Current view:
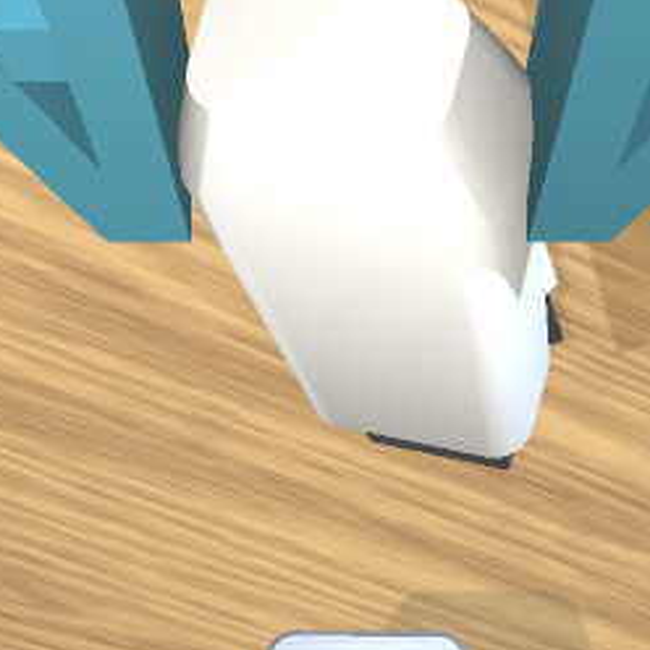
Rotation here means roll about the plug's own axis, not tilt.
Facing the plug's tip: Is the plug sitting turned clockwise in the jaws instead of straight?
No
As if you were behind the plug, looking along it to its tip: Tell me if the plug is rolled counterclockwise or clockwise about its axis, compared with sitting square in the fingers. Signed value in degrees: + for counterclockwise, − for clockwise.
-14.9
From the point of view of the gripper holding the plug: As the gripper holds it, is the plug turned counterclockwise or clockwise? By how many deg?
14.9° clockwise
